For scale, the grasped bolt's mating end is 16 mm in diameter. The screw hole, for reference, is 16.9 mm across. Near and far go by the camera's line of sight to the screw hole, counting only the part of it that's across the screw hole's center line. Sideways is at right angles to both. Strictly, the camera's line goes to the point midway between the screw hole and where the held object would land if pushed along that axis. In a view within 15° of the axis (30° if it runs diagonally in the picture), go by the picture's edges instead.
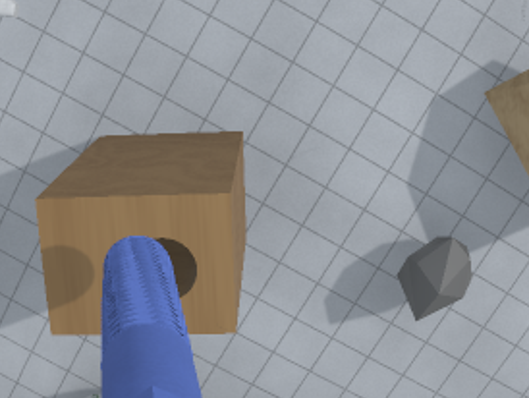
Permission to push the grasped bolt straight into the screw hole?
No. Tilt the grasped bolt's rear end 9 degrees to the left and 6 degrees away from the viewer, pivoting on its tip. Move the grasped bolt 6.2 mm to the right and 5.3 mm away from the viewer. Then slide it straight in.
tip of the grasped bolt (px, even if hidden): (136, 267)
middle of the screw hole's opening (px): (163, 269)
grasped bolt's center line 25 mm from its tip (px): (141, 306)
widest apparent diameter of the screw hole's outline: 67 px
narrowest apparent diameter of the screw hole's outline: 62 px
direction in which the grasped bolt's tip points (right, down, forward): [-0.17, -0.28, 0.94]
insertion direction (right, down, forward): [0.02, -0.31, 0.95]
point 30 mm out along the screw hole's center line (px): (146, 317)
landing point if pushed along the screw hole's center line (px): (148, 242)
